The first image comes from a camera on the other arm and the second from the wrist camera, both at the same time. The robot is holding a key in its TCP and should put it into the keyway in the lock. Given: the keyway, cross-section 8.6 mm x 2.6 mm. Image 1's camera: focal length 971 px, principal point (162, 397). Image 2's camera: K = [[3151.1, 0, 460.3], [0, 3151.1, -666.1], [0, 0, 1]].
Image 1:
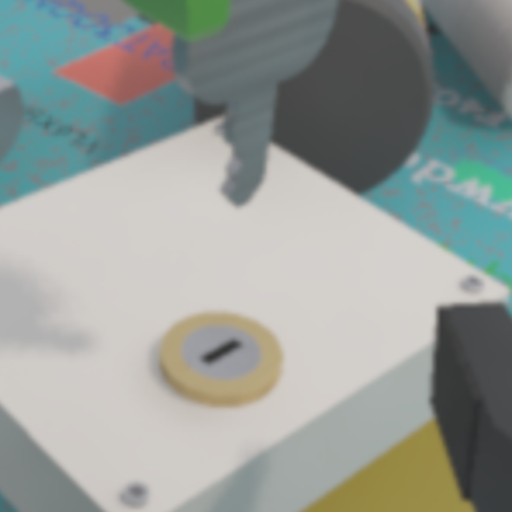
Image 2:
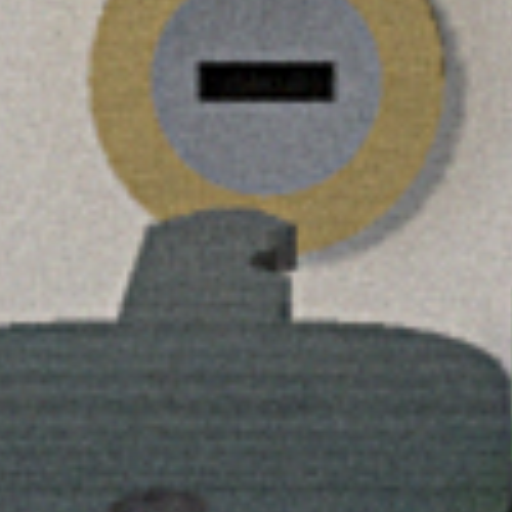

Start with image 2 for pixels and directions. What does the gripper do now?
It's lined up and straight, so slide it straight in.
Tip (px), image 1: (238, 202)
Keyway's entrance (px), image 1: (221, 351)
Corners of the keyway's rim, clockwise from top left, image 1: (198, 357), (234, 338), (244, 345), (208, 365)
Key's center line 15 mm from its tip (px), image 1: (248, 113)
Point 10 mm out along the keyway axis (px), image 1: (226, 308)
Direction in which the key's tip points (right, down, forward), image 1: [-0.04, 0.71, 0.71]
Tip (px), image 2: (232, 230)
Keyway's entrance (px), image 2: (266, 80)
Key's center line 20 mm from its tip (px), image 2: (202, 360)
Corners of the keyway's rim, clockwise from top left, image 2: (196, 59), (336, 60), (335, 101), (196, 101)
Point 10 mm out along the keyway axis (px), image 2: (256, 123)
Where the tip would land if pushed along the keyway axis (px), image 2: (266, 79)
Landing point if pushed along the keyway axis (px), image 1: (221, 351)
